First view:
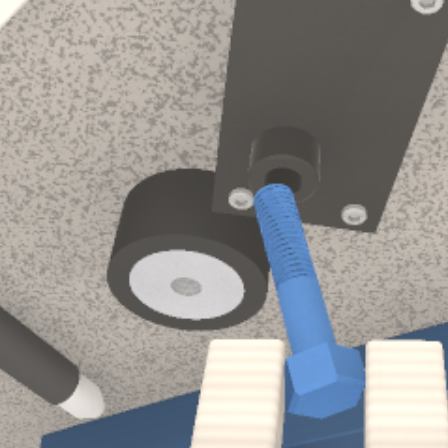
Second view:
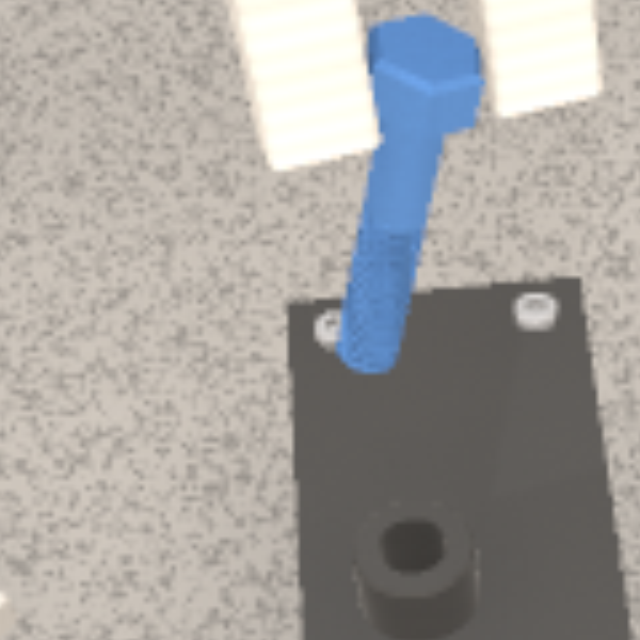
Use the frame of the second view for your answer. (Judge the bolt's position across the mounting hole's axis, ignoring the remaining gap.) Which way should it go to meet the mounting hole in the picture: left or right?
Right

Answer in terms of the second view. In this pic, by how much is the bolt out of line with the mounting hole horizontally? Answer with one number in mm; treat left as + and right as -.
+1.4 mm

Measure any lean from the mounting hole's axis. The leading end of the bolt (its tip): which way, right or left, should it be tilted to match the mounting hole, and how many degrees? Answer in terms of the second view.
Right, 15°

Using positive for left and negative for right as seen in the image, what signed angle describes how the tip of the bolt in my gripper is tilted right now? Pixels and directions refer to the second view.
15°

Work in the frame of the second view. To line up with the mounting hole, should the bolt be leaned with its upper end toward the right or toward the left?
Its upper end should be leaned toward the left.

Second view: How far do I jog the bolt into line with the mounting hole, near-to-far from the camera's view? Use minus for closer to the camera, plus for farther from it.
-12.1 mm

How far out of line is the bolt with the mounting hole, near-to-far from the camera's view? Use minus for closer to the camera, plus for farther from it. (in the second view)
+12.1 mm

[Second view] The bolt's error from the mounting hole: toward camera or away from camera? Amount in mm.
Away from camera, 12.1 mm.
